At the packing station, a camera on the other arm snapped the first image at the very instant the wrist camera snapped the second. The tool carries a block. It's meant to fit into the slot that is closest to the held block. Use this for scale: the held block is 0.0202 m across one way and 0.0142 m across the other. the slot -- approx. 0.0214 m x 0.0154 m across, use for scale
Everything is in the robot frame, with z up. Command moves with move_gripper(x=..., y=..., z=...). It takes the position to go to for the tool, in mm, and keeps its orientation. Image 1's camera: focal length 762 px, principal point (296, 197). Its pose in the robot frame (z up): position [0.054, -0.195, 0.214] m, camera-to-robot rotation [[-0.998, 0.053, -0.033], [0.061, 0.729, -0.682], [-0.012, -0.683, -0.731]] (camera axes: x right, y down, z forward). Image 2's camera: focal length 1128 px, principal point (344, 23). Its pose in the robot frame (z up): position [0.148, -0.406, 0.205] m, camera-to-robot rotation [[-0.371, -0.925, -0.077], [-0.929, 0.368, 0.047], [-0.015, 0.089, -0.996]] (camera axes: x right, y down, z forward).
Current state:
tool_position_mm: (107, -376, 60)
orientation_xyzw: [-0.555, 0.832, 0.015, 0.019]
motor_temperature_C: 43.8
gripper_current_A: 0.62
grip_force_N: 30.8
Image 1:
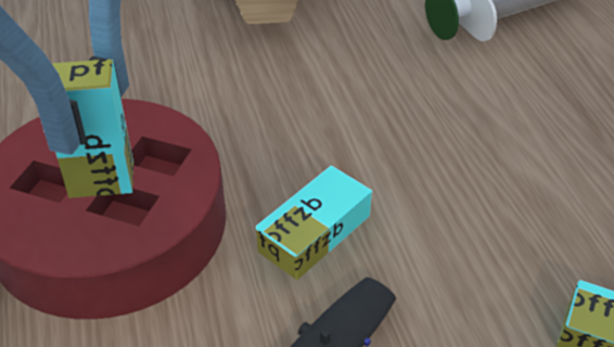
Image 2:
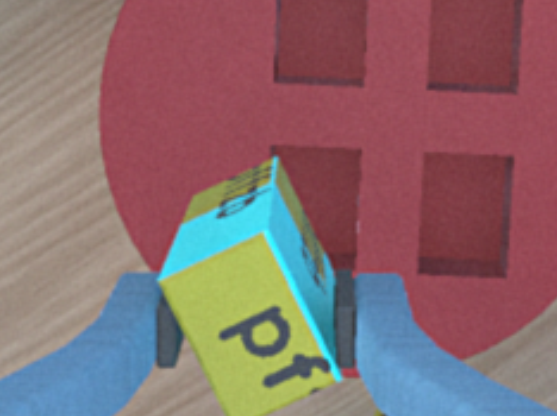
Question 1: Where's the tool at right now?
(107, -376, 60)
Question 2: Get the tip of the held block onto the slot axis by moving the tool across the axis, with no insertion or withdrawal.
move_gripper(x=104, y=-382, z=60)
